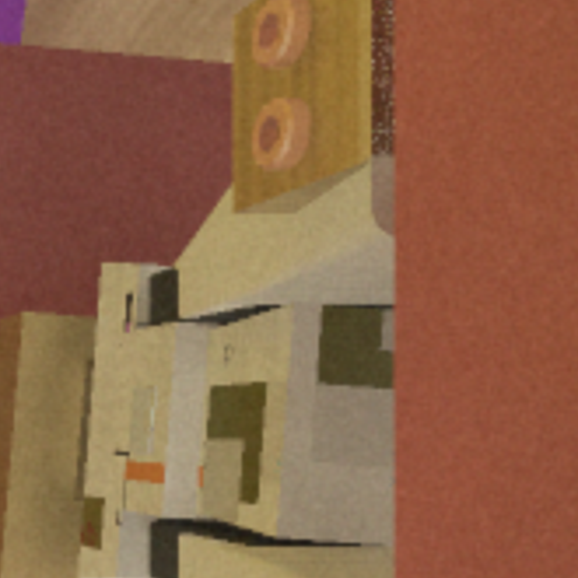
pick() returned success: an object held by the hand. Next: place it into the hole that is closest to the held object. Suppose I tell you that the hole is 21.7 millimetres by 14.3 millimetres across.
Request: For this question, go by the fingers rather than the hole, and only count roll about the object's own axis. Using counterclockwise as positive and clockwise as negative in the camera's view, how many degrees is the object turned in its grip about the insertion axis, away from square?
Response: -4°
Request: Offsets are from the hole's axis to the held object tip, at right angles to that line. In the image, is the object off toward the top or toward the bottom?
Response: Top
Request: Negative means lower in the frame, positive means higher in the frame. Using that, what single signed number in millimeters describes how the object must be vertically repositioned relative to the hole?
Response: -1.0 mm
